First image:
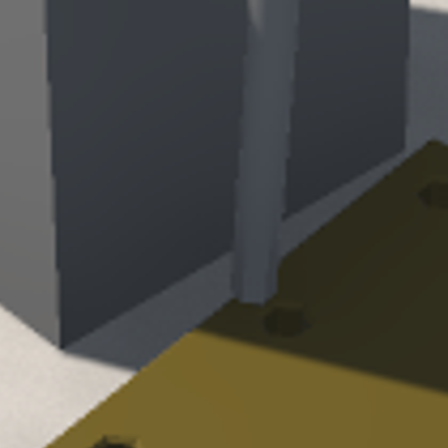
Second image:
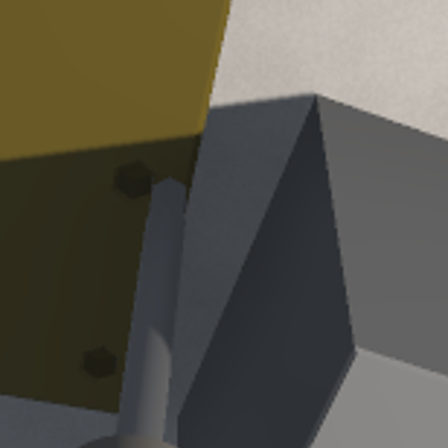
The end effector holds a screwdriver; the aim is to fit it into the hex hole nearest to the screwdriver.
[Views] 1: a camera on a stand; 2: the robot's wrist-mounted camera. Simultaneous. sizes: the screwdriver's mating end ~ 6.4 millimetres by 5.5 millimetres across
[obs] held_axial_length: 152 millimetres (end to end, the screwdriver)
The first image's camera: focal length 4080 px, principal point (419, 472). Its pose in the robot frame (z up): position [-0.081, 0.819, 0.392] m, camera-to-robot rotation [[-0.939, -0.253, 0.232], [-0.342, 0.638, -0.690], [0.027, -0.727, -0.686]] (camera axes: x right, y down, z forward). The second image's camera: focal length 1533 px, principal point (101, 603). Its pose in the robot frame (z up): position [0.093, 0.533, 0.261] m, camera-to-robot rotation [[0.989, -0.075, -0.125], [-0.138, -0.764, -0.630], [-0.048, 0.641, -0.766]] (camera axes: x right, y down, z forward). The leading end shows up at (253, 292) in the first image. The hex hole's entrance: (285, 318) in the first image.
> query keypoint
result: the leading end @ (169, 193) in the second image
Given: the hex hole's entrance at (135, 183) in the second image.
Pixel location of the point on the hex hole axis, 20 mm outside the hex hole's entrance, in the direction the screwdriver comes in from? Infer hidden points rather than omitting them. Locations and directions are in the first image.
(285, 206)

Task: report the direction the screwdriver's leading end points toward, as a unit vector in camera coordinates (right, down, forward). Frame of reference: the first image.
[-0.08, 0.73, 0.67]

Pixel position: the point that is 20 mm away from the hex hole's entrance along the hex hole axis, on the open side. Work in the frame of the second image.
(131, 238)

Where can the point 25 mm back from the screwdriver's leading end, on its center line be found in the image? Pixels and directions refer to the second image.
(159, 271)

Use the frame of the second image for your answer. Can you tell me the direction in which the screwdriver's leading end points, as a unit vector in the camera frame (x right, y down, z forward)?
[0.09, -0.67, 0.74]

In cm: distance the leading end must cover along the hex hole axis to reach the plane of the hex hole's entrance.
0.13 cm

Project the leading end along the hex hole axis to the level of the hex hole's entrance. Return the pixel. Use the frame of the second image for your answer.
(169, 190)

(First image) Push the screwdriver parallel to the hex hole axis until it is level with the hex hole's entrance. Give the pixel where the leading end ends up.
(253, 300)

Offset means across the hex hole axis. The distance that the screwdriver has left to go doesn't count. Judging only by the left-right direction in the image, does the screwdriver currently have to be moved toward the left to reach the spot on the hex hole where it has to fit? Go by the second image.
Yes

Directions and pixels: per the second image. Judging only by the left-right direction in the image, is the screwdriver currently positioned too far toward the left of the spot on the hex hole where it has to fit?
No

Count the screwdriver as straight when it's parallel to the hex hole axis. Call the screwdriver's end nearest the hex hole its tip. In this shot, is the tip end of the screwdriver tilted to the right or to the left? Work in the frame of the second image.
It's tilted to the right.

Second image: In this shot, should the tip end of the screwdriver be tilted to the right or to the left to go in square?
It should be tilted to the left.

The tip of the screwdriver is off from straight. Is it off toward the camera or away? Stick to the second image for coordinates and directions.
toward

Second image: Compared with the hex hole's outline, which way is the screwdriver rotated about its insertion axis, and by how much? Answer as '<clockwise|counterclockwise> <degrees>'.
counterclockwise 10

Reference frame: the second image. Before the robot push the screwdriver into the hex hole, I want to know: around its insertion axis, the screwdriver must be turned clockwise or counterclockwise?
Clockwise

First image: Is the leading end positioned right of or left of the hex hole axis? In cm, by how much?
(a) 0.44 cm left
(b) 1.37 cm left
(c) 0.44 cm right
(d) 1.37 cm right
a

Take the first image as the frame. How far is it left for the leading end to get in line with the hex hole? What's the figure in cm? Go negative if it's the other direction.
-0.44
